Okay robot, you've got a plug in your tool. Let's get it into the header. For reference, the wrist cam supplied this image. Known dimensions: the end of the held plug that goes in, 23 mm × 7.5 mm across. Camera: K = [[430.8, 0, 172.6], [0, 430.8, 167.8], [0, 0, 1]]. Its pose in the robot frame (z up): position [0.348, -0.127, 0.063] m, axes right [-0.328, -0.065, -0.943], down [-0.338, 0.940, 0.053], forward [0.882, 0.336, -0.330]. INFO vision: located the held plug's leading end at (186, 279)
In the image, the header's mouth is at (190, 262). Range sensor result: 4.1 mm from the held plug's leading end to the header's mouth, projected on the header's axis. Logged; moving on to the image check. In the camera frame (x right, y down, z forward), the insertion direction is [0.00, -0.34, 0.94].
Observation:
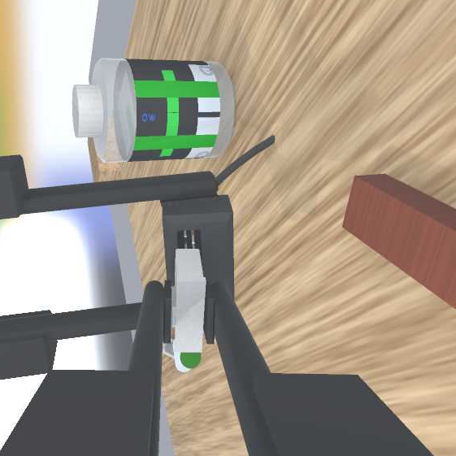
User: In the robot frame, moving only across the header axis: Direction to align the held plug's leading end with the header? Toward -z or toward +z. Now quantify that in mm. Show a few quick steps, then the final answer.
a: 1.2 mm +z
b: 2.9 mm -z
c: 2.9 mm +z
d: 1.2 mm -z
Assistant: Move to the right ≈ 1.8 mm, along [-0.32, -0.13, -0.94]
Move further from the camera ≈ -3.7 mm, along [-0.04, 0.99, -0.12]
z: 1.8 × -0.94 + -3.7 × -0.12 = -1.2 mm
Answer: d

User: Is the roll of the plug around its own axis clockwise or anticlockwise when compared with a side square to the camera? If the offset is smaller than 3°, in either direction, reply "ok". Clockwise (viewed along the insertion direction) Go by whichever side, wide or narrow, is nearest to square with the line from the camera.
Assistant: clockwise

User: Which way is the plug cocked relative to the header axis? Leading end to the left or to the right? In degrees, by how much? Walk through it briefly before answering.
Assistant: Leading end at (186, 279)
10 mm back along its center line: (188, 298)
If it were straight, that would be at (187, 298)
The difference has a component of 0.7 px to the right
At about 3.32 px/mm, that's 0.7 / 3.32 = 0.2 mm
Its back end leans asin(0.2 / 10) = 1° that way, so its leading end points to the left
Answer: left, 1°

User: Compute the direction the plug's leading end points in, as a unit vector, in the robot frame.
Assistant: [0.95, -0.01, -0.31]

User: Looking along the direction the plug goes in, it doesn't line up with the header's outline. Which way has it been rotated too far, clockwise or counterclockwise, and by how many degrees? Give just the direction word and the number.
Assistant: clockwise 5

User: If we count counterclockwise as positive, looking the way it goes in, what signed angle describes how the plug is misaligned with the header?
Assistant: -5°

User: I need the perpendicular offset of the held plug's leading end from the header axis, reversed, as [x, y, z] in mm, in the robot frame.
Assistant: [-0.4, -3.9, -1.2]

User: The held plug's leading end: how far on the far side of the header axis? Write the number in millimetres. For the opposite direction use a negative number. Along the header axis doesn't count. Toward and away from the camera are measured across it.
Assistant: 3.7

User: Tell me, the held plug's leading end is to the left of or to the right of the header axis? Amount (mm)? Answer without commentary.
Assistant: left, 1.8 mm

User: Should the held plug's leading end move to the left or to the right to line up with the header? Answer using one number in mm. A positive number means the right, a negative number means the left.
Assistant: 1.8
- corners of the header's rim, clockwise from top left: (176, 230), (201, 229), (204, 291), (180, 292)
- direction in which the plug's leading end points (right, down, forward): [-0.02, -0.35, 0.94]
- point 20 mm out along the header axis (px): (193, 300)
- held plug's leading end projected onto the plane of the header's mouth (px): (185, 272)
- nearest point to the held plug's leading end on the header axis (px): (191, 269)
